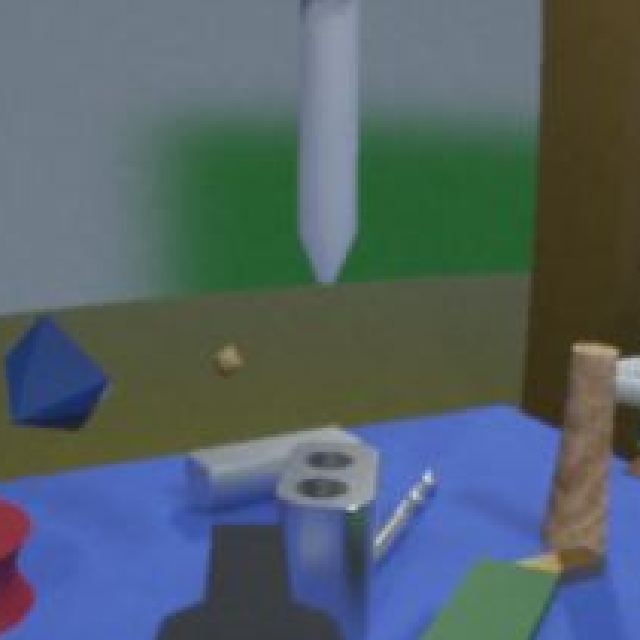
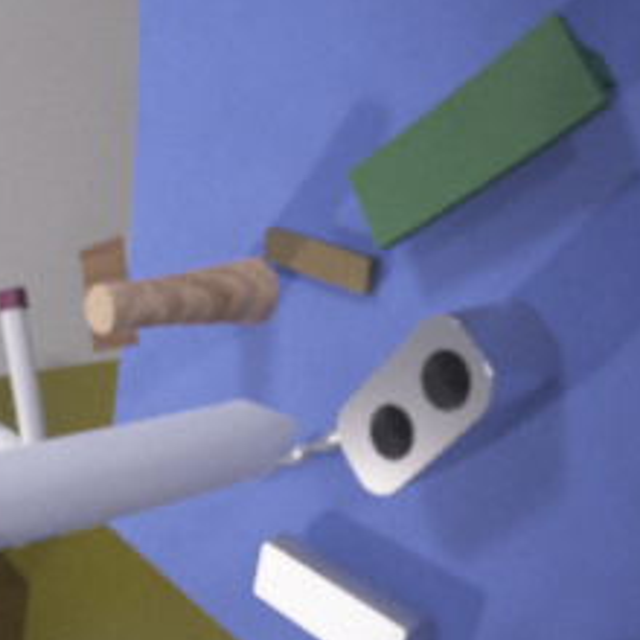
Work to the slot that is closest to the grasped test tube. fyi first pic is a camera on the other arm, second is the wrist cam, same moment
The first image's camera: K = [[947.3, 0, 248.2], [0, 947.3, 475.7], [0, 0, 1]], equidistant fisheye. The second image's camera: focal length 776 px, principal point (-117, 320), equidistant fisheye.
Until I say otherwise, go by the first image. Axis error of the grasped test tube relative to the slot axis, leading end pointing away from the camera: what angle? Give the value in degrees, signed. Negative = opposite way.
0
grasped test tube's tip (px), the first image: (326, 282)
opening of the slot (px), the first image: (321, 488)
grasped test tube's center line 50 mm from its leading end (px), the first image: (328, 125)
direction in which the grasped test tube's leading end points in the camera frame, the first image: [0.00, 0.93, 0.37]
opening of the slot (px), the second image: (445, 380)
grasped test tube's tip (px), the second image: (292, 427)
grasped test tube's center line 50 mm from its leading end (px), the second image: (119, 472)
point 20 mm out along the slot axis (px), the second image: (410, 392)
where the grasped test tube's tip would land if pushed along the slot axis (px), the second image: (446, 380)
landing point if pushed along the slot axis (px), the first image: (321, 488)
